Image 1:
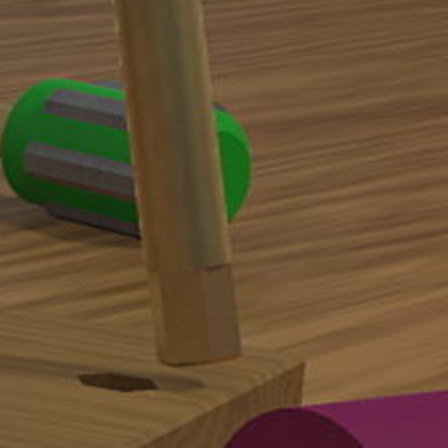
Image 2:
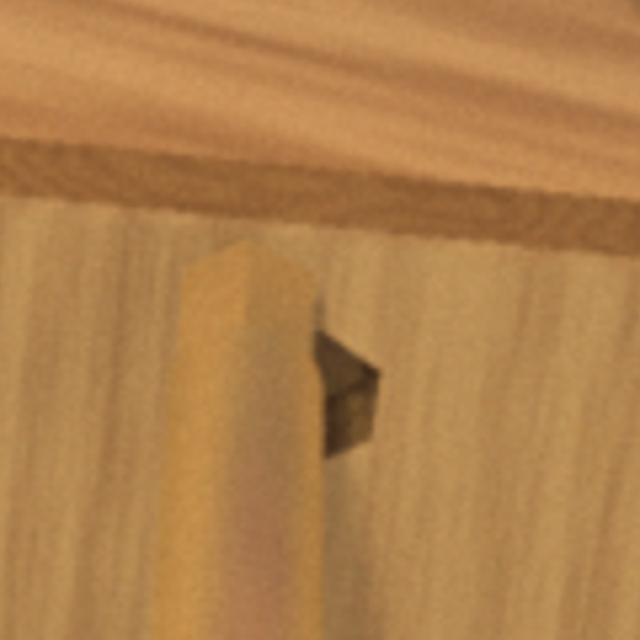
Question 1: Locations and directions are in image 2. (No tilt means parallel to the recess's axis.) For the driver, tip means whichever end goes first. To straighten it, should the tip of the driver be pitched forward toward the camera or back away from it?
The tip should be pitched back away from the camera.
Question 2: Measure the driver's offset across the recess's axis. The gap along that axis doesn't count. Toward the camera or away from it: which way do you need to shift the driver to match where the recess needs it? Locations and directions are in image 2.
Away
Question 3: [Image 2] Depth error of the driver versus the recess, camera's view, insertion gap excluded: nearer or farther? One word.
nearer
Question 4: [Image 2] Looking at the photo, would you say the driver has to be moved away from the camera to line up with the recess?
Yes
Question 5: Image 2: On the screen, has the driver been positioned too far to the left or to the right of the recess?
It has been positioned too far to the left.
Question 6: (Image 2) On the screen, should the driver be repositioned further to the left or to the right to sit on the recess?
It should be repositioned further to the right.
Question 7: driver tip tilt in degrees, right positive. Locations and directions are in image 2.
4
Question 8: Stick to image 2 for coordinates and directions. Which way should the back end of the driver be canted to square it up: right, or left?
It should be canted right.
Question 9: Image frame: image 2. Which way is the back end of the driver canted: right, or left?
It's canted left.
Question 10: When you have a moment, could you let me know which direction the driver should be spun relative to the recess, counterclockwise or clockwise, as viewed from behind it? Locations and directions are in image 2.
Clockwise
